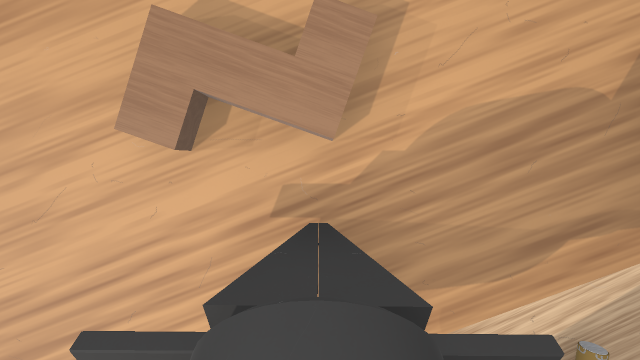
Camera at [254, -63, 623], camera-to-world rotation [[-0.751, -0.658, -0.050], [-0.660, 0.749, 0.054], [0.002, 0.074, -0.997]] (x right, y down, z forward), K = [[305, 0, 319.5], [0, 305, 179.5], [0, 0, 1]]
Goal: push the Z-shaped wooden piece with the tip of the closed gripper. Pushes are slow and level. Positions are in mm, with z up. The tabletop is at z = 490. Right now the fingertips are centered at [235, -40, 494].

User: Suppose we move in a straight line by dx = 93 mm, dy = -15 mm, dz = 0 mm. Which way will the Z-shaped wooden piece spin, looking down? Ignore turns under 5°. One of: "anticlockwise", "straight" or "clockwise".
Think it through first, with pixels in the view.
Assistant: The push goes from [318, 226] to [172, 50].
In the view, it goes mostly up.
The center of mass is at [248, 77].
The push's line passes left of the center of mass.
Pushing up, left of the center of mass, turns it clockwise.
Answer: clockwise
